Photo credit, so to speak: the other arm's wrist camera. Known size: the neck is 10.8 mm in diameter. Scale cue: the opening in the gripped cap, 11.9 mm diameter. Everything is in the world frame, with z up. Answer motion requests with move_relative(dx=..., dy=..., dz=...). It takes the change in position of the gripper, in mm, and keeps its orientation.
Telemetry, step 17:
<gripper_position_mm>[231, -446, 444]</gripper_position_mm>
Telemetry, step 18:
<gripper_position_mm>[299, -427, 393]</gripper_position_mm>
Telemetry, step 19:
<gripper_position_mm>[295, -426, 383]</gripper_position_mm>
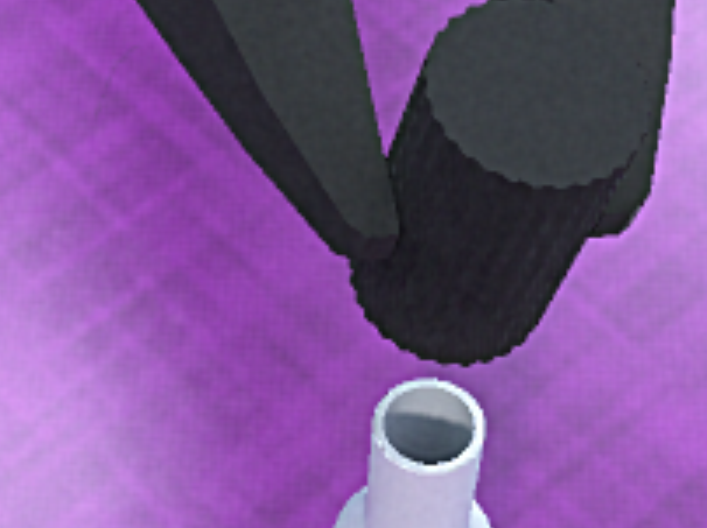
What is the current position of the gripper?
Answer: [295, -426, 383]
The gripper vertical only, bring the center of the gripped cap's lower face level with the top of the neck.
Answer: move_relative(dx=0, dy=0, dz=-25)
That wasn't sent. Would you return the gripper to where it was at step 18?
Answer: move_relative(dx=4, dy=-1, dz=10)
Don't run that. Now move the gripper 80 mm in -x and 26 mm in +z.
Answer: move_relative(dx=-80, dy=0, dz=26)
